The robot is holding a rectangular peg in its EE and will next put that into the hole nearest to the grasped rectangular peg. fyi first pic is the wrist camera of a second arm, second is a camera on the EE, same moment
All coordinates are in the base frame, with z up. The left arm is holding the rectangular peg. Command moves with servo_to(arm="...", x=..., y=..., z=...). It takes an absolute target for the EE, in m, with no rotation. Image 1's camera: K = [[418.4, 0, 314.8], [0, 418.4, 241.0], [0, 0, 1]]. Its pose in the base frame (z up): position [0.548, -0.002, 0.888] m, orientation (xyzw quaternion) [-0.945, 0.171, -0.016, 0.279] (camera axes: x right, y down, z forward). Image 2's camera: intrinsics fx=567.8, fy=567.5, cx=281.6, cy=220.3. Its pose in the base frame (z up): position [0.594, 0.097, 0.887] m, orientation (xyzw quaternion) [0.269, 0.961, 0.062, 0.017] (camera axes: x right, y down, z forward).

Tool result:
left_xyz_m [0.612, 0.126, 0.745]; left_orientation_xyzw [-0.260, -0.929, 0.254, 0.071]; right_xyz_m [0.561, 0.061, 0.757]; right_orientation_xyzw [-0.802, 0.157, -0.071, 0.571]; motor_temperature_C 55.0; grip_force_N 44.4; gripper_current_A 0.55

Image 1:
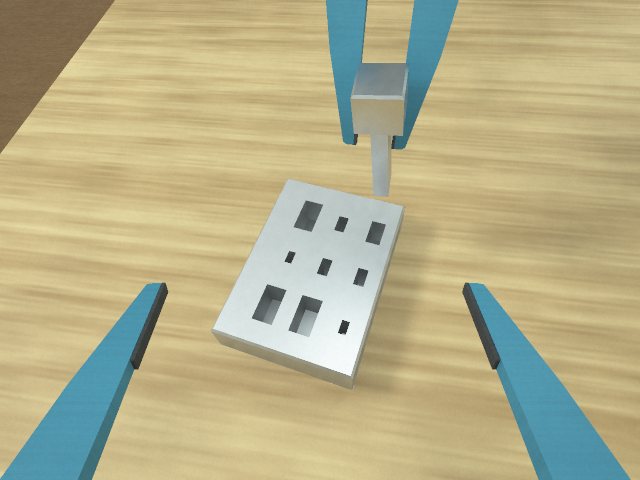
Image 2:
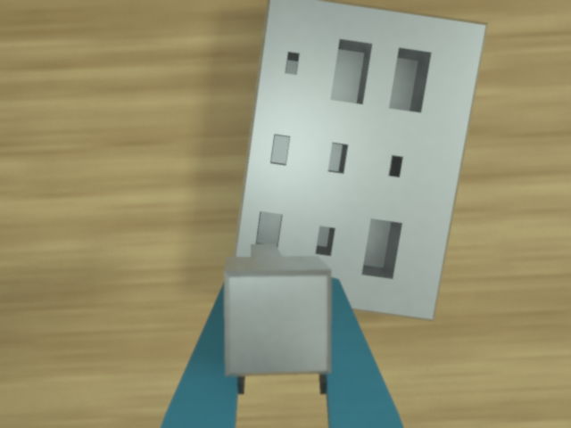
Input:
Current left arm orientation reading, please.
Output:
[-0.260, -0.929, 0.254, 0.071]

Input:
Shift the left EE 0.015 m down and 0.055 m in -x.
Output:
servo_to(arm="left", x=0.557, y=0.126, z=0.730)

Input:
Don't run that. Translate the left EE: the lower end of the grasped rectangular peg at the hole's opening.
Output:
servo_to(arm="left", x=0.609, y=0.122, z=0.706)
